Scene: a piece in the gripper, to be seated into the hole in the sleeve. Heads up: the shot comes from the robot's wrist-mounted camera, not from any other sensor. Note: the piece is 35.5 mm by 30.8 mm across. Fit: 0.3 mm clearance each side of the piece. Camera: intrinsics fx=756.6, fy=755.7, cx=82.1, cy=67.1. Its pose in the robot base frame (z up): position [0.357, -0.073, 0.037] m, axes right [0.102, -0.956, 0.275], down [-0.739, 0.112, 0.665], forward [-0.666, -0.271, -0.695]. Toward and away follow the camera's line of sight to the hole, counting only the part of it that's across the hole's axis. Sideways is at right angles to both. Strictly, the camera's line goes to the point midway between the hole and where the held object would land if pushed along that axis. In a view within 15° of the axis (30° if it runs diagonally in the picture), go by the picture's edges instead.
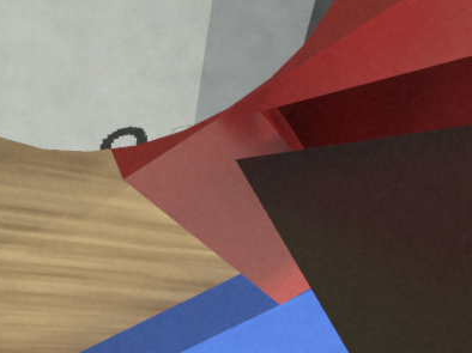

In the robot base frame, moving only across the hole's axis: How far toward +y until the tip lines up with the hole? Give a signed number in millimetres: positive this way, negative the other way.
-4.5
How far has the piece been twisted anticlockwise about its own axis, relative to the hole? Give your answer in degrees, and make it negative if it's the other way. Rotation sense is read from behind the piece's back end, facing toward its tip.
-3
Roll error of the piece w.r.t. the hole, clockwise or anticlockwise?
Clockwise
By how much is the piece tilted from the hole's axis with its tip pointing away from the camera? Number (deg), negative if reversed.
19
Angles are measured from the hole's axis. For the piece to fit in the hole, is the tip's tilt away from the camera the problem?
Yes
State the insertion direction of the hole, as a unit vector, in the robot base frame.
[0.00, 0.00, -1.00]
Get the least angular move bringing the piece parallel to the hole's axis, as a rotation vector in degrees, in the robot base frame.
[9, -17, 0]
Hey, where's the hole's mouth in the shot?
(403, 139)
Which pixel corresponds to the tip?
(394, 216)
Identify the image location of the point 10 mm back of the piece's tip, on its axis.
(447, 279)
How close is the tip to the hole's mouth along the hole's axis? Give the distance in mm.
7.3 mm
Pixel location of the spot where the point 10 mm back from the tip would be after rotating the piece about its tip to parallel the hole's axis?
(452, 297)
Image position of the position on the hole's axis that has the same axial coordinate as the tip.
(442, 189)
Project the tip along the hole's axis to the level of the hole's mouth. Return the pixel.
(358, 164)
